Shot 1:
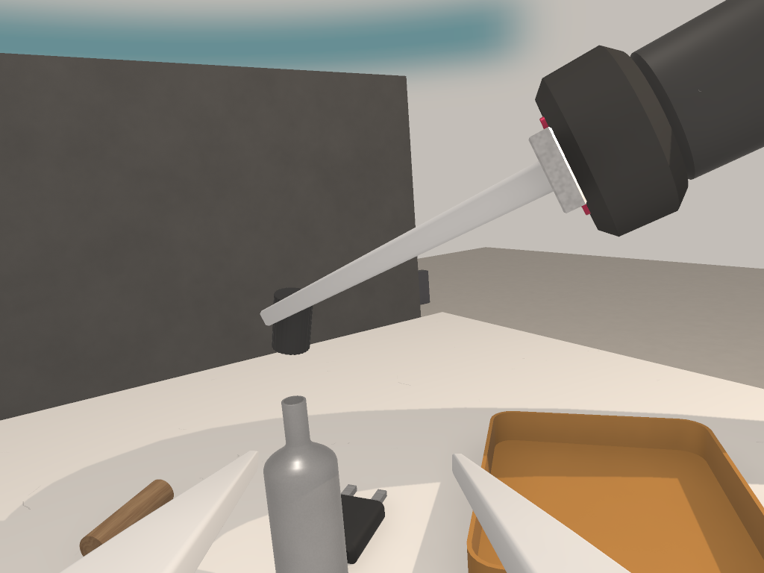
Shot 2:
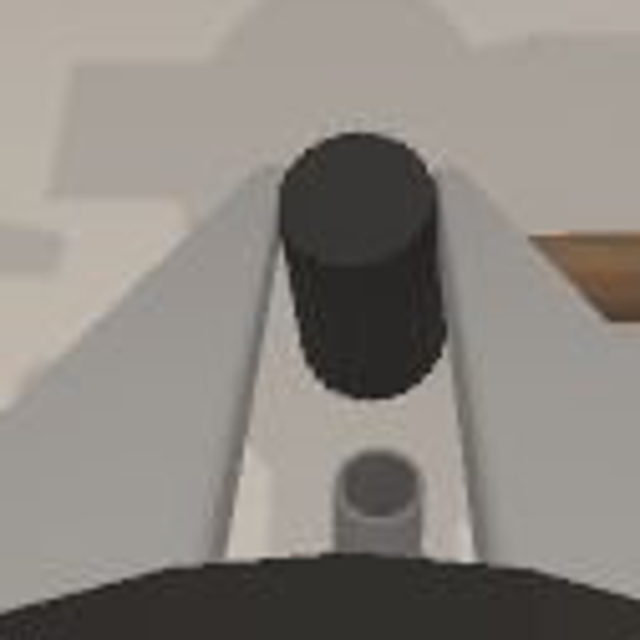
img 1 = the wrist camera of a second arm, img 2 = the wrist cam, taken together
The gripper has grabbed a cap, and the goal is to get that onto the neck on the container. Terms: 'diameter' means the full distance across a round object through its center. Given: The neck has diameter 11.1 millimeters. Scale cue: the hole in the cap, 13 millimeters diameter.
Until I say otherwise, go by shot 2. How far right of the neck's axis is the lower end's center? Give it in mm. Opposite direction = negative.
-1.4

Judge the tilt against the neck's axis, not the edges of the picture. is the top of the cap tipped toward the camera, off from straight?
yes

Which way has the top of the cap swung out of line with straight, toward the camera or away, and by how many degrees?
Toward the camera, 13.4°

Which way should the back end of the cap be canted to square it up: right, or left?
It should be canted right.

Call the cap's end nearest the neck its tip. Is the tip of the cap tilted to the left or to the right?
The tip is tilted to the right.

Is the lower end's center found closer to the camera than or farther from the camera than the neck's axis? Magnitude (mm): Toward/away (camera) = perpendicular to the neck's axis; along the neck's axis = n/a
Closer, 2.5 mm
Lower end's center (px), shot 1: (290, 346)
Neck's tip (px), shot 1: (293, 400)
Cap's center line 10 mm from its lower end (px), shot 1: (292, 325)
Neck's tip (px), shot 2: (379, 484)
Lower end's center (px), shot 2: (373, 331)
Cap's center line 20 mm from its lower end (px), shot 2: (358, 222)
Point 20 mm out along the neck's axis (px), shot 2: (385, 356)
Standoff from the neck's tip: 26.0 mm
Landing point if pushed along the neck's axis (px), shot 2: (367, 501)
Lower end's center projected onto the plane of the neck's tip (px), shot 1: (297, 401)
